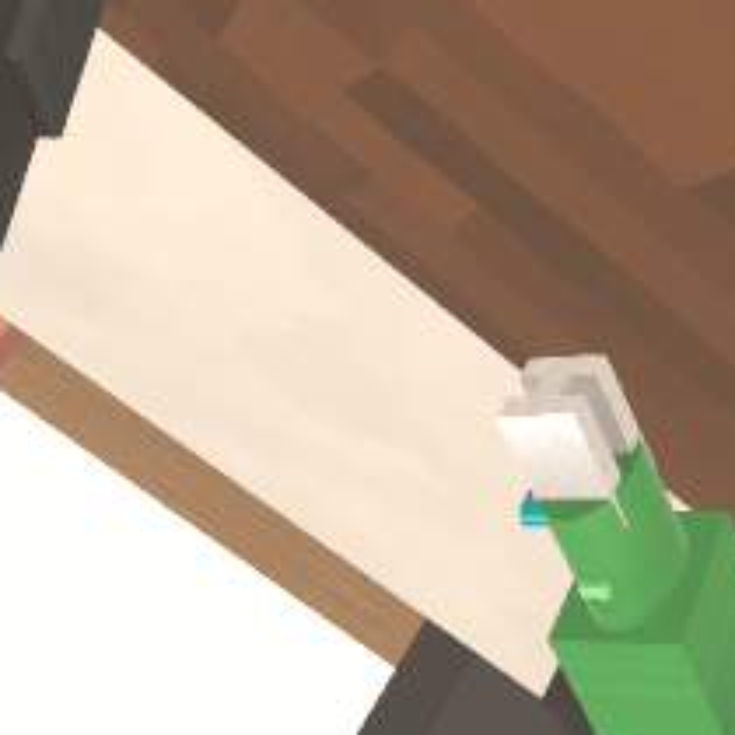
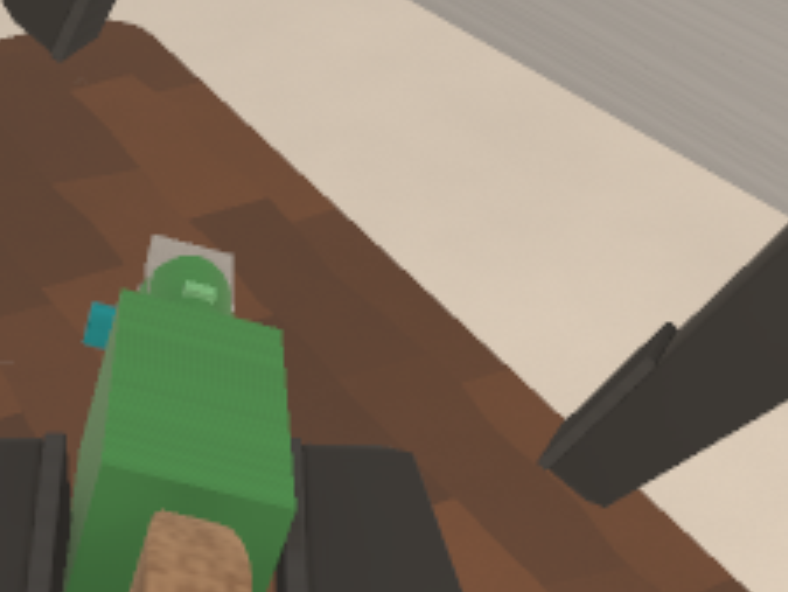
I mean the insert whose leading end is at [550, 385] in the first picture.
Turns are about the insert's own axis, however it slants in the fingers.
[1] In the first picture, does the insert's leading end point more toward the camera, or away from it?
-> Toward
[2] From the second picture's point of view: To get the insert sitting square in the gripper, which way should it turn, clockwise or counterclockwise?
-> Counterclockwise
